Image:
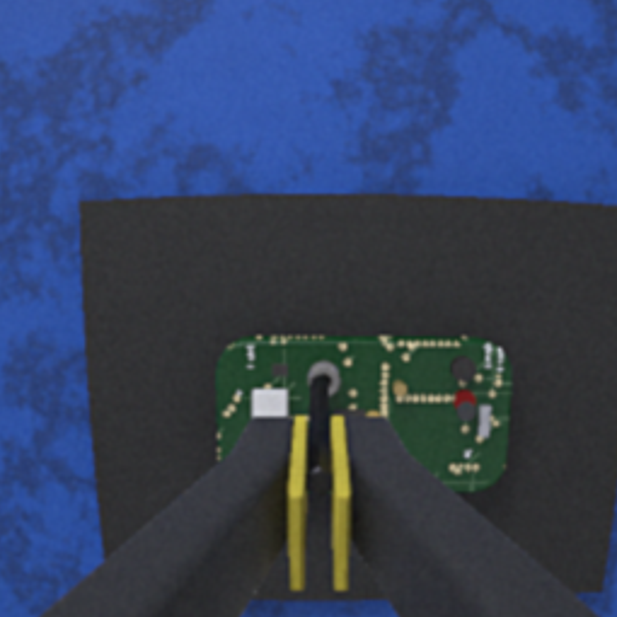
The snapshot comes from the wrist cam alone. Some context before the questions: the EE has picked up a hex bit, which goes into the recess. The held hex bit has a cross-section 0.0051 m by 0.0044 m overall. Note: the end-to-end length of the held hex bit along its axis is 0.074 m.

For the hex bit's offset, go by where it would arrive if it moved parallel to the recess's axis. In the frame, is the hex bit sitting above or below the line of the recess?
Above
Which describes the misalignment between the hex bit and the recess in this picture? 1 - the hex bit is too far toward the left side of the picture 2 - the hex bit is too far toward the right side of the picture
1
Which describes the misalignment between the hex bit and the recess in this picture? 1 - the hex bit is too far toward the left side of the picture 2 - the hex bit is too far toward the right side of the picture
1
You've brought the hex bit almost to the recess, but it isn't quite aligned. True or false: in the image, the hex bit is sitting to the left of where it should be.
True
